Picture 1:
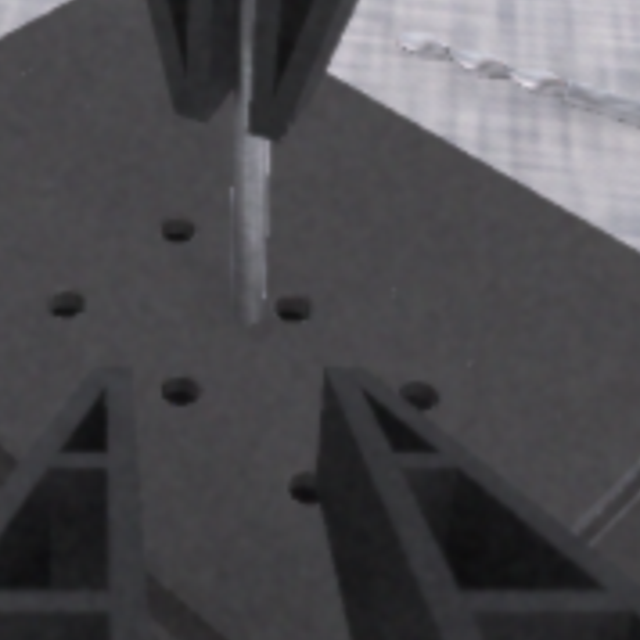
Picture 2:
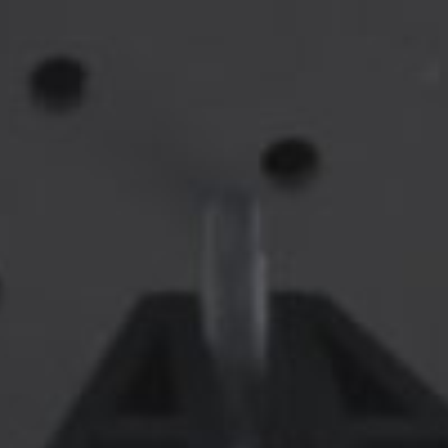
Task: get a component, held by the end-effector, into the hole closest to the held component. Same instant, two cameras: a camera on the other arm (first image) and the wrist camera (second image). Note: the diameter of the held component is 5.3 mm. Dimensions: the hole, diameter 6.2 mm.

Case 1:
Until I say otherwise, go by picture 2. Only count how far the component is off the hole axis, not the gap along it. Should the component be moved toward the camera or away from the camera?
toward the camera

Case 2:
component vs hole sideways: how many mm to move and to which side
7 mm, right

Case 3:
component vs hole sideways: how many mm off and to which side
7 mm, left

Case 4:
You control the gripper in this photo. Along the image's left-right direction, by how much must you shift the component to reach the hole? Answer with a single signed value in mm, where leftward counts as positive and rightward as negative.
-7 mm

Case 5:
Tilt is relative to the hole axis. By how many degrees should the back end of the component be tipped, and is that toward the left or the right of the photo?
4°, toward the right.

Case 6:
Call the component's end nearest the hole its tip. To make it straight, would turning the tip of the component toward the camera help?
Yes

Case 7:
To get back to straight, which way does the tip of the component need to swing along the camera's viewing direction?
Toward the camera

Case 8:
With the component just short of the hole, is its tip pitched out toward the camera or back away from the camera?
Back away from the camera
